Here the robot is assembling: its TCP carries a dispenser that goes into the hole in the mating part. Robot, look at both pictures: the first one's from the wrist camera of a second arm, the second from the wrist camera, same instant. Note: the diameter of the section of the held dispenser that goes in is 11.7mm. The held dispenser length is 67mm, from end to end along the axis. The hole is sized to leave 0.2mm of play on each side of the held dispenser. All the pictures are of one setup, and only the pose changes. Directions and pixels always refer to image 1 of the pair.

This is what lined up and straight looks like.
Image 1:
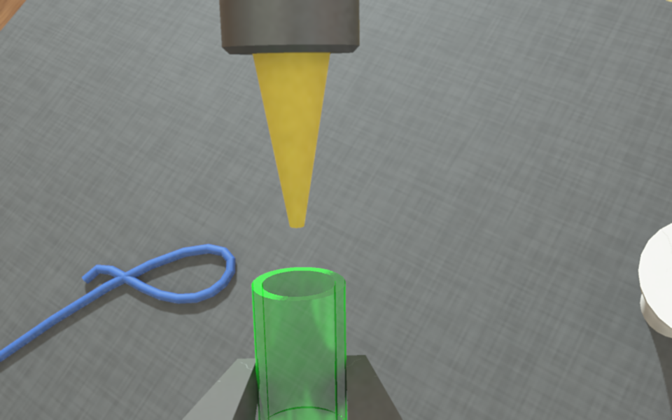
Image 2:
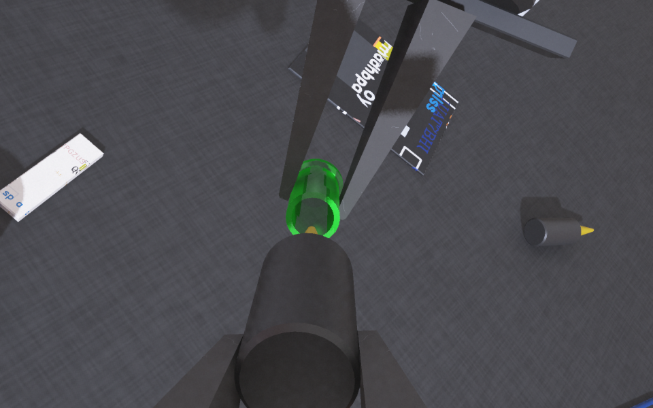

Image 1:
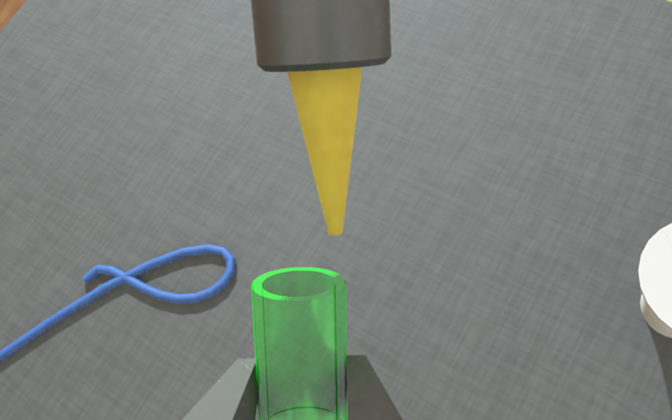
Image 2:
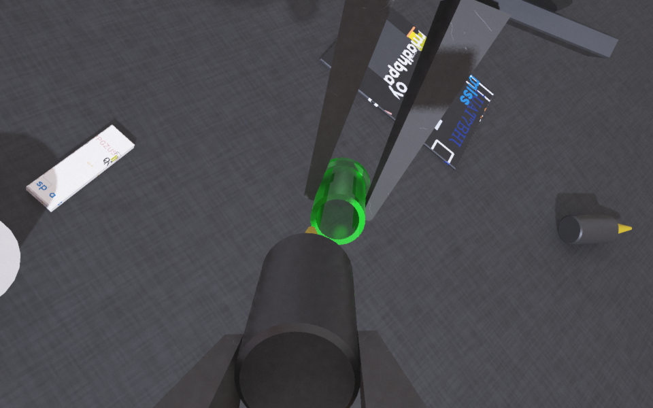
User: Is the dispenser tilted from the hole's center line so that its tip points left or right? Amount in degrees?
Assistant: Right, 3°

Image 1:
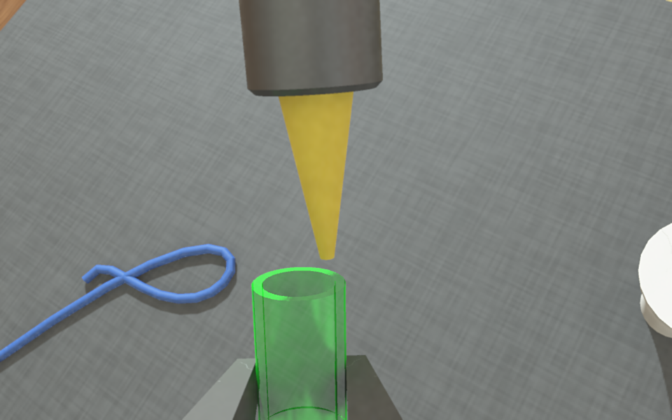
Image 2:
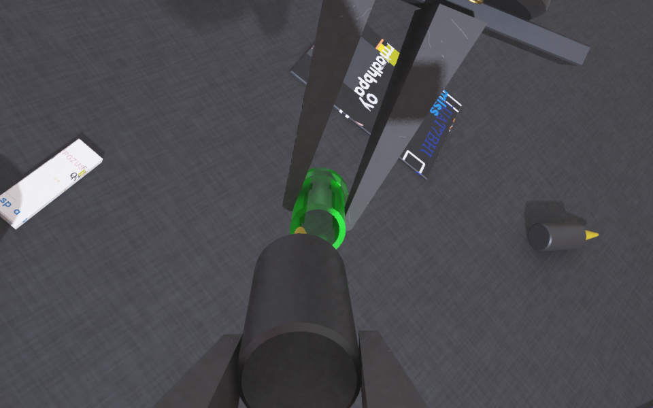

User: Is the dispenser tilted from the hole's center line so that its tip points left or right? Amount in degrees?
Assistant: Right, 3°

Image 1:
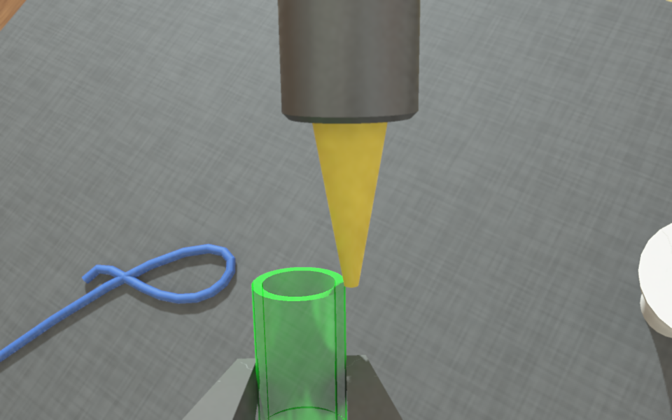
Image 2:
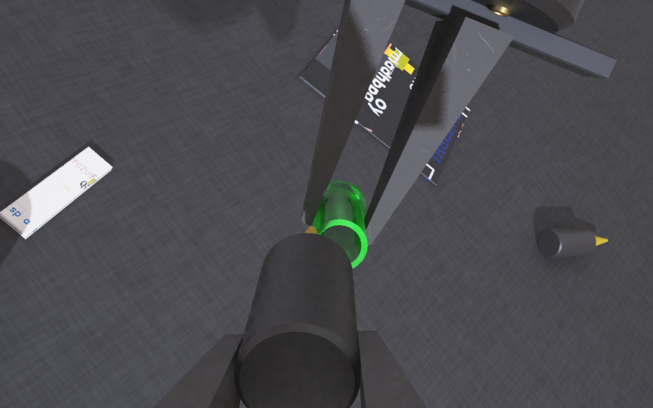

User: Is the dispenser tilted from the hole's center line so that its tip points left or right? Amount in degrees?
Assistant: 0°
